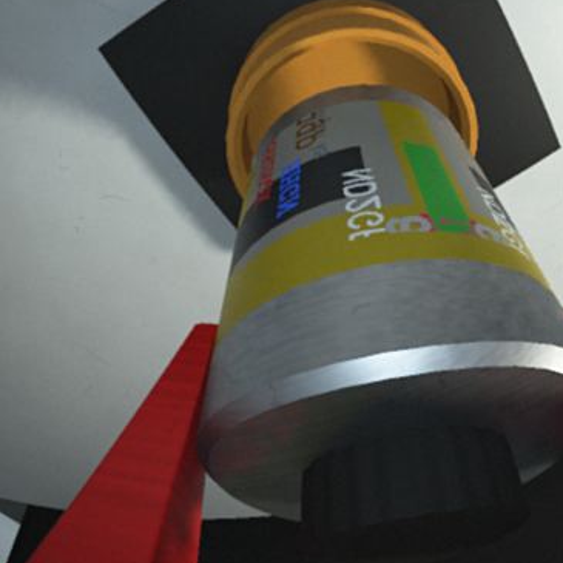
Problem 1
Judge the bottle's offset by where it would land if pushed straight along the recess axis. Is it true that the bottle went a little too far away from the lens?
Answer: Yes
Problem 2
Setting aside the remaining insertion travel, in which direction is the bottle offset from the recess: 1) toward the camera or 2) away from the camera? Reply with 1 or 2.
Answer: 2
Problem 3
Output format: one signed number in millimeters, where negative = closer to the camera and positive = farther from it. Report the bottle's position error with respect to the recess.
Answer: 2
